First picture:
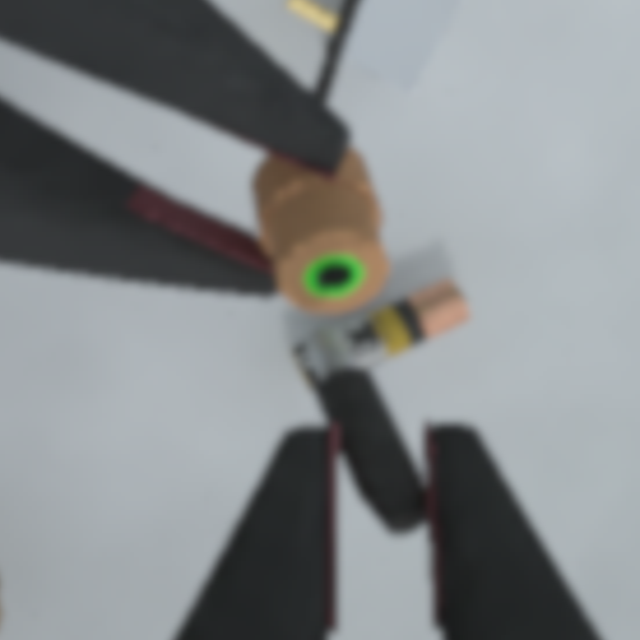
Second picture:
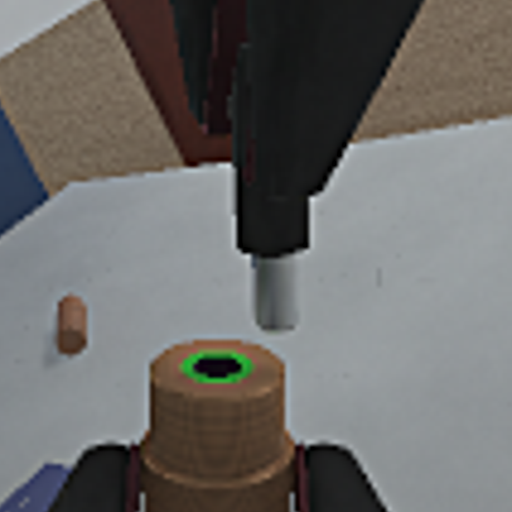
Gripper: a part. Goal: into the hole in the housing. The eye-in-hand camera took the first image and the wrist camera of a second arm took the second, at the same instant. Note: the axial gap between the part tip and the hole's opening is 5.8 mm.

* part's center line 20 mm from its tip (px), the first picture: (364, 431)
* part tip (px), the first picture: (321, 335)
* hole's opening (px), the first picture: (334, 276)
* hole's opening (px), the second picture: (217, 366)
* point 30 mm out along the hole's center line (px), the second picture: (217, 148)
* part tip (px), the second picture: (277, 328)
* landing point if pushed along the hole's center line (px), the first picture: (314, 309)
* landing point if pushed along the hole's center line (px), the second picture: (276, 367)
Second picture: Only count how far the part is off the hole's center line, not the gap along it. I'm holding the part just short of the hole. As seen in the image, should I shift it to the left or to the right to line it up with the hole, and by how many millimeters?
To the left, 7.5 mm
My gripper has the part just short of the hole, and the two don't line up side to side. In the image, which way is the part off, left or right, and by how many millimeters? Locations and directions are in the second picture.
Right, 7.5 mm
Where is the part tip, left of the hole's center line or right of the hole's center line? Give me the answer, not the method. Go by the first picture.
left
